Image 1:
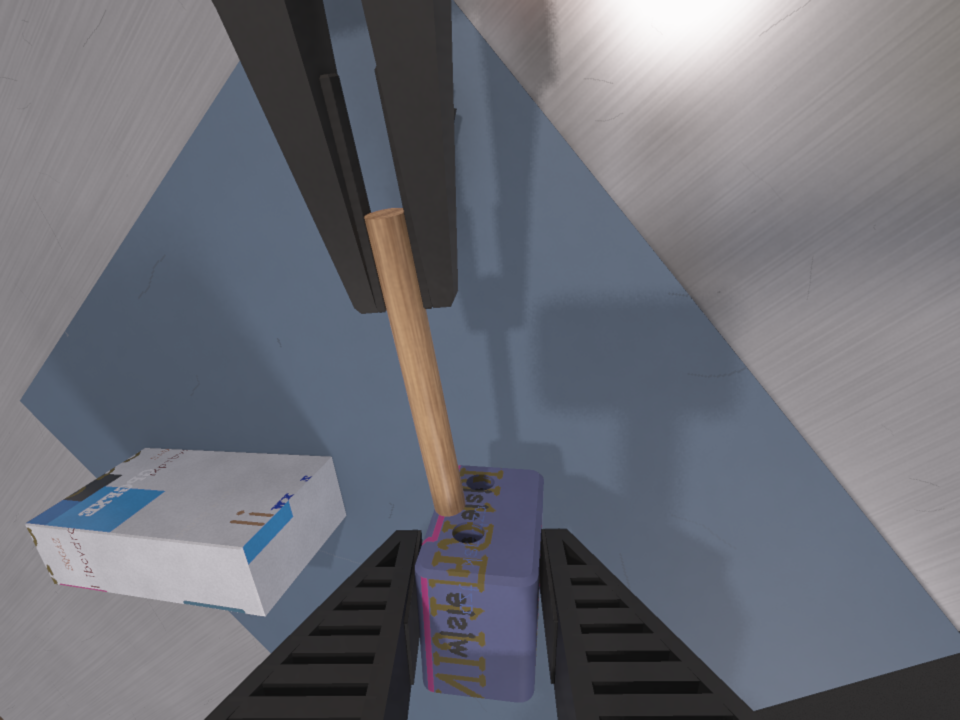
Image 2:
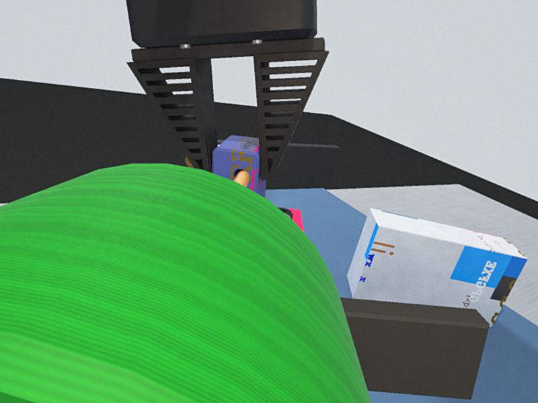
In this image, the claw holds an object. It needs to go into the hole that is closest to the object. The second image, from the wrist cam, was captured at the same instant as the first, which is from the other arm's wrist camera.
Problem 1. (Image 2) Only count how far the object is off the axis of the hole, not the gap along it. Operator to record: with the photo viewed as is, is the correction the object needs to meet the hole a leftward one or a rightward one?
Leftward
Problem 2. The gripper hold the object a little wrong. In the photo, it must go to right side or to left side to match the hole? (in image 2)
Left side
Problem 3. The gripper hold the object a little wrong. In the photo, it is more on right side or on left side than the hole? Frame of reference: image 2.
Right side
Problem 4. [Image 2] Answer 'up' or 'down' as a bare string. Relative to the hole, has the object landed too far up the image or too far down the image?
up
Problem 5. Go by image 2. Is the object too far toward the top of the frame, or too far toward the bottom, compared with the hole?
Too far toward the top
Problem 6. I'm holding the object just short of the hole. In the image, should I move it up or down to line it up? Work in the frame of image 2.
down
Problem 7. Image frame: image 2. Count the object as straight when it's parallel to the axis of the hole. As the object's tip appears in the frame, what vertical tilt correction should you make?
Tip tilted up
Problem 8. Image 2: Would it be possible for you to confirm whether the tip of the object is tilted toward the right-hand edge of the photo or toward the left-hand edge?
It is tilted toward the left-hand edge.
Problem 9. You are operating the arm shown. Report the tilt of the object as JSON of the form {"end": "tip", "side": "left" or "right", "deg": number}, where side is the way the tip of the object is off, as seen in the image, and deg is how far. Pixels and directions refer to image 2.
{"end": "tip", "side": "left", "deg": 7}
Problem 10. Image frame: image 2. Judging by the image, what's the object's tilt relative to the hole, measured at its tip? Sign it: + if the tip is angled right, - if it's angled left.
-7°
